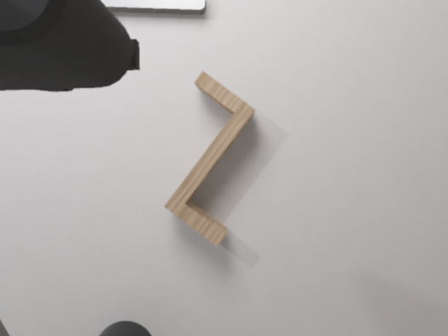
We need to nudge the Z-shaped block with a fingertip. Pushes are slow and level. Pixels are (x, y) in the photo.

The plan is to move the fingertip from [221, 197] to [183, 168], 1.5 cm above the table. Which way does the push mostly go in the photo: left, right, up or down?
left

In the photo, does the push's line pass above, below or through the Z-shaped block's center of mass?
Below it

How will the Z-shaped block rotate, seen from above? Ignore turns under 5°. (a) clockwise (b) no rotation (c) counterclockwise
a
